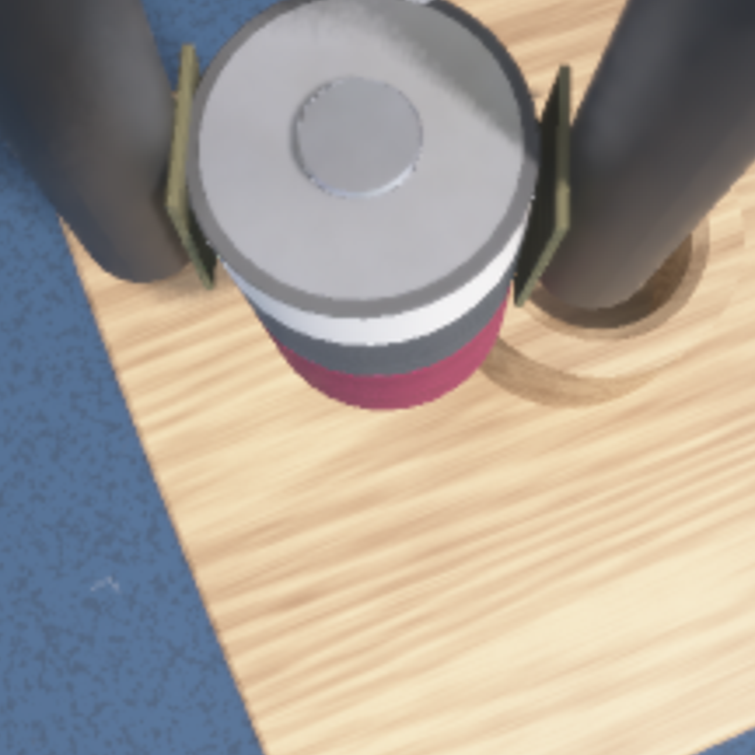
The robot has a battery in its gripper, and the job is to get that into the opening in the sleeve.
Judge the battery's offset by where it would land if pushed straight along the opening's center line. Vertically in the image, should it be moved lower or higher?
Higher
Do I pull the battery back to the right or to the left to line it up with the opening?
right
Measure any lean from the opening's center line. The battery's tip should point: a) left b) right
a
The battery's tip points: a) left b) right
b
